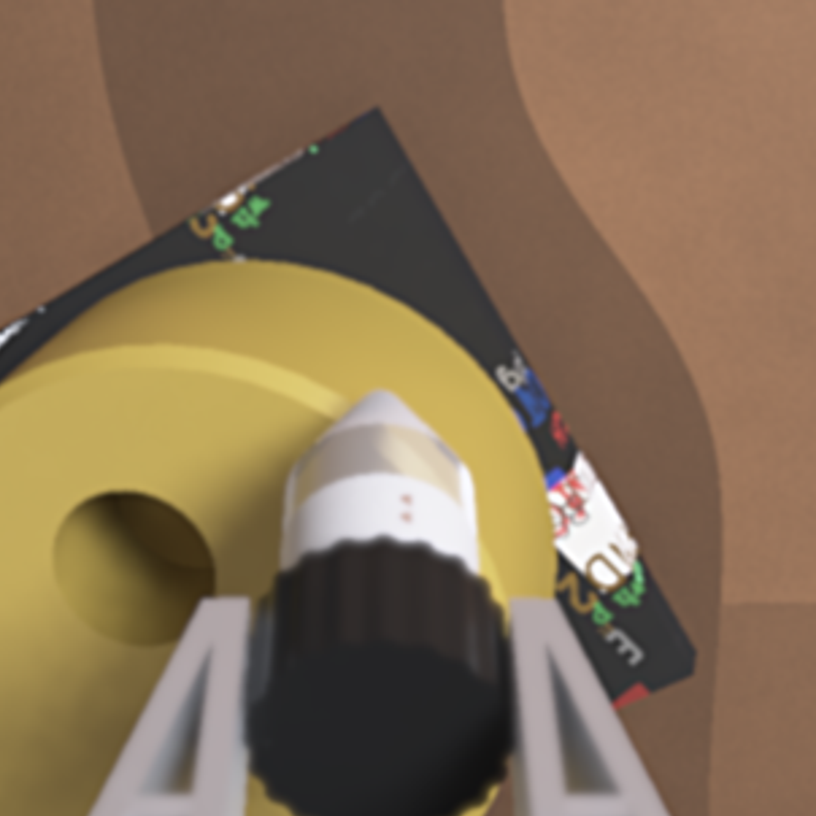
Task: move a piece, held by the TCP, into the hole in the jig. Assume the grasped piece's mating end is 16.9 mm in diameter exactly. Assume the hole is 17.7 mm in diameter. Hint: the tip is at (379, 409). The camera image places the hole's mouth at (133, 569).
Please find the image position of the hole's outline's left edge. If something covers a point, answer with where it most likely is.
(52, 562)
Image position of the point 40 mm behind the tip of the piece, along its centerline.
(379, 682)
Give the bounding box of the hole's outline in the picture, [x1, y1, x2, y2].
[52, 490, 216, 646]
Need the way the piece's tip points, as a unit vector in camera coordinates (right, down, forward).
[0.00, -0.61, 0.79]
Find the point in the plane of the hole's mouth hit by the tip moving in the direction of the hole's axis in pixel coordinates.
(380, 406)
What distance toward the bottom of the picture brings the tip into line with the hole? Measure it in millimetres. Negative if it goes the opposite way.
19.6
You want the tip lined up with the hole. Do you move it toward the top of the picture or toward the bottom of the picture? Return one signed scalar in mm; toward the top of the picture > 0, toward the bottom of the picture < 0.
-19.6
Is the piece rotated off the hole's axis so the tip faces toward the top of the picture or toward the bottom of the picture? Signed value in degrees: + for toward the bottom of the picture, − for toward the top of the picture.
-13.5
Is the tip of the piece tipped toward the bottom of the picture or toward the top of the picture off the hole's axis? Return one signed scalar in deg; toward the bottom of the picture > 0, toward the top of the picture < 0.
-13.5
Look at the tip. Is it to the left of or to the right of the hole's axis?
Right
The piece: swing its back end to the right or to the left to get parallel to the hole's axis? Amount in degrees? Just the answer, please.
Left, 11.3°
